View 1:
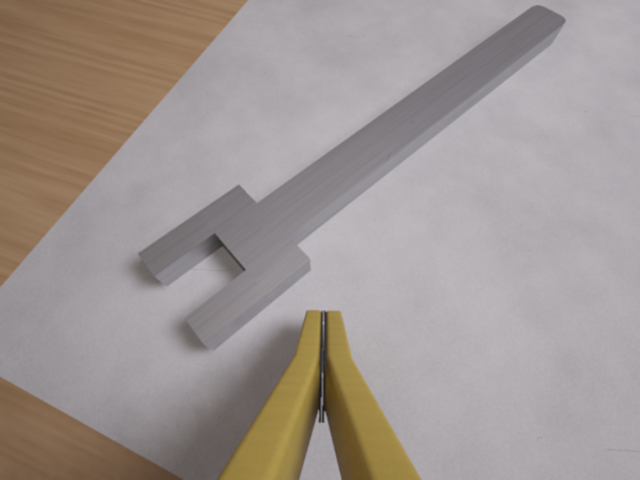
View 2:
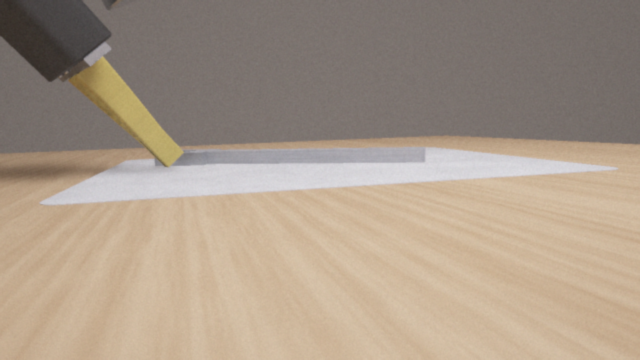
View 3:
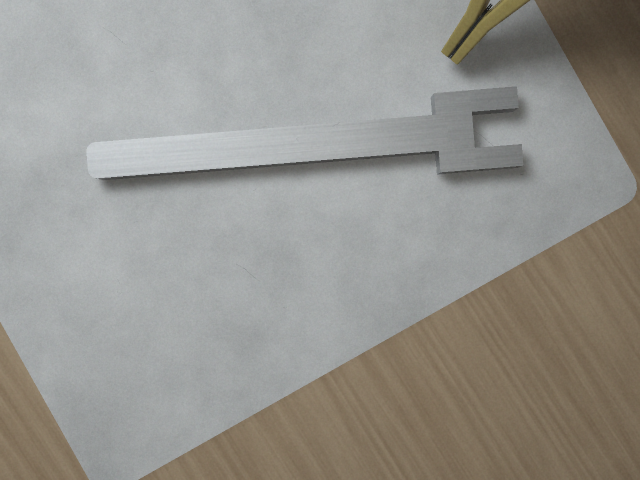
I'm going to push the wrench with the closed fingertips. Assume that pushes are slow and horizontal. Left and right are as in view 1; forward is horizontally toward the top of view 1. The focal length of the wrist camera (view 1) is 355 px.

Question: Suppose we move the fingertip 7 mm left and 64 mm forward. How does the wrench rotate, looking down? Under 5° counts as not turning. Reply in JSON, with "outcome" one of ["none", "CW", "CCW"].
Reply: {"outcome": "CW"}

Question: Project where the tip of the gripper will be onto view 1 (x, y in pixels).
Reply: (306, 186)

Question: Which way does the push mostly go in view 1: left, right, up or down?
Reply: up

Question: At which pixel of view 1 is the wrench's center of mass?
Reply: (383, 144)
